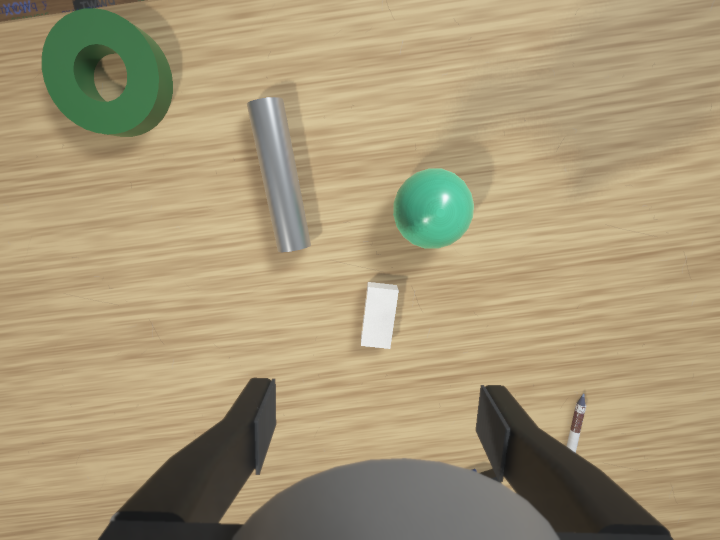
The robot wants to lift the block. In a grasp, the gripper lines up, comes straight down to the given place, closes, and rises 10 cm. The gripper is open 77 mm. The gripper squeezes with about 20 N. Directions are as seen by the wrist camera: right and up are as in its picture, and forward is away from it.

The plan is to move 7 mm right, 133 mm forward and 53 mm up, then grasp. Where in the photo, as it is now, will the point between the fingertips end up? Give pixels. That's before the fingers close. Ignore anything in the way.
[379, 267]

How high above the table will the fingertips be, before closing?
3 mm

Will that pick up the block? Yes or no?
No
